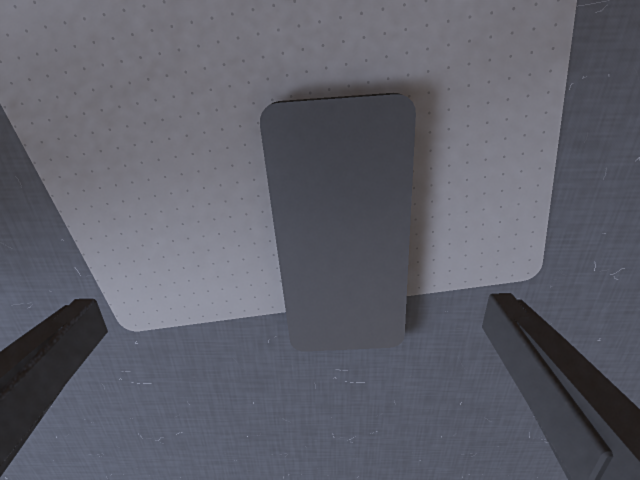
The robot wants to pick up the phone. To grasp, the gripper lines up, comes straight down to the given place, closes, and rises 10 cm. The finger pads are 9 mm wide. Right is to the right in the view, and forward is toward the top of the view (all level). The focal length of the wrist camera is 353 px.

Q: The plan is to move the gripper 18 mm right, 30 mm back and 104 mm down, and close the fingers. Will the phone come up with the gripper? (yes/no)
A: yes

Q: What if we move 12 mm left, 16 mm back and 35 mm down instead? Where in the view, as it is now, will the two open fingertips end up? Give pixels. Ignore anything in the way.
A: (133, 291) and (407, 287)

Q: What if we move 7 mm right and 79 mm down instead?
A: (208, 210) and (431, 206)

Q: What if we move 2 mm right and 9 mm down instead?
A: (125, 296) and (478, 291)

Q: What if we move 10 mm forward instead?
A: (93, 287) and (492, 281)

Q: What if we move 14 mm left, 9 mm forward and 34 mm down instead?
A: (109, 234) and (409, 229)

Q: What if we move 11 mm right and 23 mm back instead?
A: (159, 375) and (505, 372)

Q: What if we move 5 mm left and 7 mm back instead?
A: (93, 334) and (462, 330)
